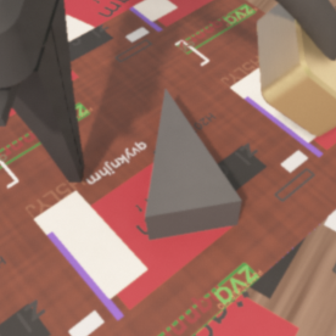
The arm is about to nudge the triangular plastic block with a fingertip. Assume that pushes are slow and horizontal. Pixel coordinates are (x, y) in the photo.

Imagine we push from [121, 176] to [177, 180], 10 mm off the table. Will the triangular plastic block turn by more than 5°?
No.
